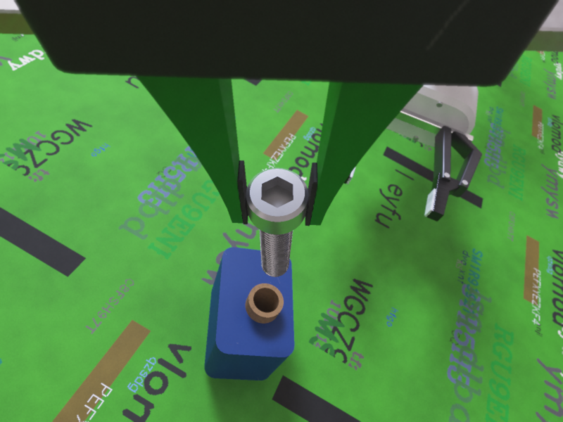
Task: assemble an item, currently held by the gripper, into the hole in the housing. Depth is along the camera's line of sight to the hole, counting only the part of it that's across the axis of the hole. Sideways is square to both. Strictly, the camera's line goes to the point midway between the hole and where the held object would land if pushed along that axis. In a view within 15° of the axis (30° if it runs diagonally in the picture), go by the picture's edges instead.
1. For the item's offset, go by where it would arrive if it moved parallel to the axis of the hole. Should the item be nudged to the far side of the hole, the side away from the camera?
No
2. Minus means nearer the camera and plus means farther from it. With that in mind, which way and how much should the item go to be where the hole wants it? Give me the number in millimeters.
-5.1 mm
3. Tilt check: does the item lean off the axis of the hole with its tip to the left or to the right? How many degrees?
right, 9°
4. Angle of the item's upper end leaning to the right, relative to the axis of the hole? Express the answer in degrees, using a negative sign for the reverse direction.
-9
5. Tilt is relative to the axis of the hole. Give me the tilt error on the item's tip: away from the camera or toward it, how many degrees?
Away from the camera, 14°
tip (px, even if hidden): (275,264)
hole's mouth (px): (266,299)
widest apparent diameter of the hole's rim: 26 px
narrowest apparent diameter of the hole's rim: 24 px
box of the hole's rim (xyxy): [253, 287, 278, 312]
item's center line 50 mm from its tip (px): (276,226)
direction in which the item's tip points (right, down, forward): [-0.02, 0.47, 0.88]
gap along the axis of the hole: 34.0 mm
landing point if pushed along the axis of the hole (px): (261,289)
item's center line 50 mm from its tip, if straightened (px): (302,215)
